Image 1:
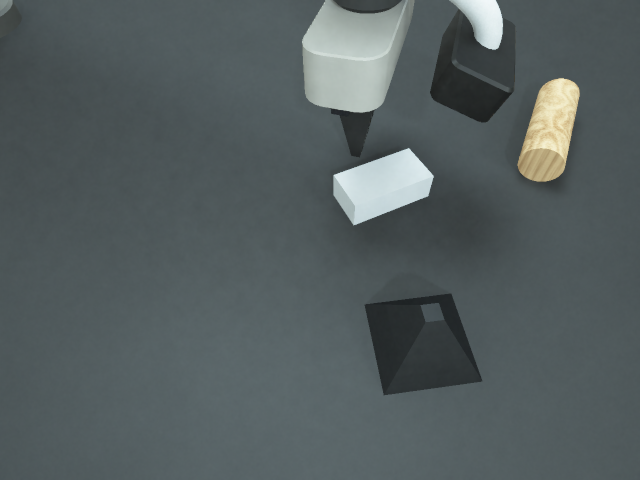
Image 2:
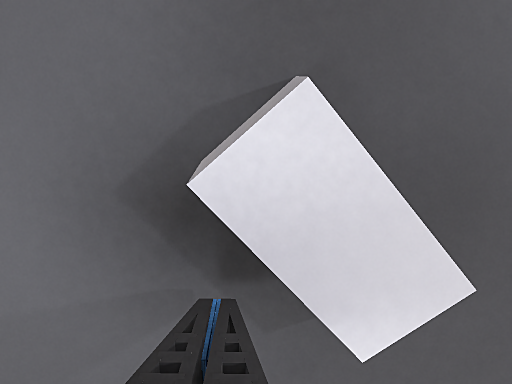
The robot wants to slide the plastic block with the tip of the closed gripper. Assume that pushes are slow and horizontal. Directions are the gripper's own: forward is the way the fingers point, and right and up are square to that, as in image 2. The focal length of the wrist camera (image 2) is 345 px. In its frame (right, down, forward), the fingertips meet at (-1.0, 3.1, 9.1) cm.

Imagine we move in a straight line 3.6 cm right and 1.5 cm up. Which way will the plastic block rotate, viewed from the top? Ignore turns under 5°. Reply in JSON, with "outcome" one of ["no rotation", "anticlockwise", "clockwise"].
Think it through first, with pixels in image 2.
The push goes from (217, 309) to (358, 259).
In image 2, it goes mostly right.
The center of mass is at (329, 221).
The push's line passes below the center of mass.
Pushing right, below the center of mass, turns it counterclockwise.
Answer: {"outcome": "anticlockwise"}
